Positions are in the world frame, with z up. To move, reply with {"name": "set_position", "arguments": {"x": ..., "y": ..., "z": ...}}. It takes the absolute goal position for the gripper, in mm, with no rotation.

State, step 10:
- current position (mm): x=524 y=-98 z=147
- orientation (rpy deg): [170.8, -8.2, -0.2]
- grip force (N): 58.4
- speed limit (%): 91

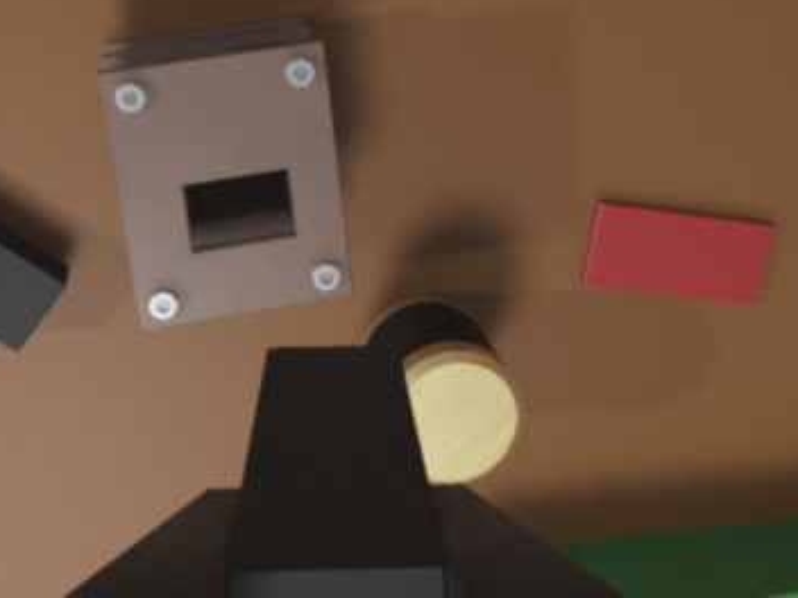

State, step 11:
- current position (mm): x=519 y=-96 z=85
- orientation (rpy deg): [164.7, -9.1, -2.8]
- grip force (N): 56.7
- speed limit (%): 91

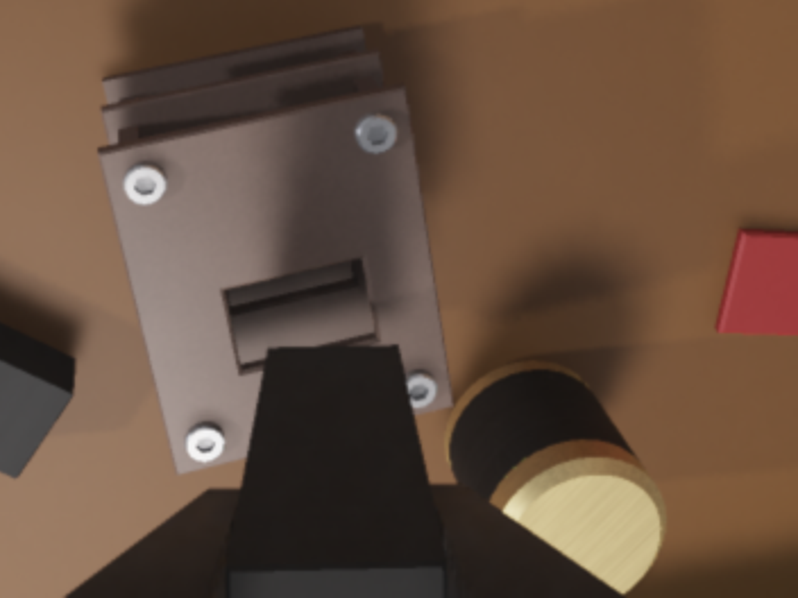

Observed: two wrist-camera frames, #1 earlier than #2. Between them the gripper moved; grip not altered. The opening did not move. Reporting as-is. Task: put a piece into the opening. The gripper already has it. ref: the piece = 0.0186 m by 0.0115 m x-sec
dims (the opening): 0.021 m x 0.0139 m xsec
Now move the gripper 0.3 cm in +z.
{"name": "set_position", "arguments": {"x": 519, "y": -96, "z": 88}}
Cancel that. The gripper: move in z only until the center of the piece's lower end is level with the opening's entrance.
{"name": "set_position", "arguments": {"x": 519, "y": -96, "z": 75}}
